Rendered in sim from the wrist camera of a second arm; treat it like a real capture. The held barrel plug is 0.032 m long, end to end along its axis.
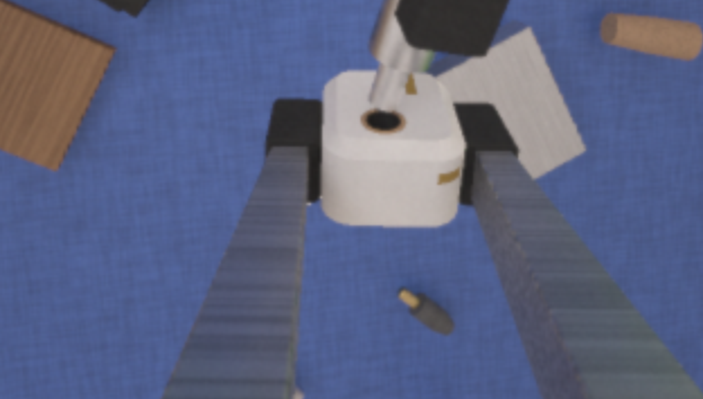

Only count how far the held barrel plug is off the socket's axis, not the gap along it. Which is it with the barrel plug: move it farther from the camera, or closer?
Move it closer to the camera, 1.6 mm.

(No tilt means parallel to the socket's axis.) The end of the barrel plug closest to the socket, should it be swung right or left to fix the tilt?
It should be swung right.

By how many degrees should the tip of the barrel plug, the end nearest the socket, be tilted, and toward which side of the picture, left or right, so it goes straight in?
13.1° to the right
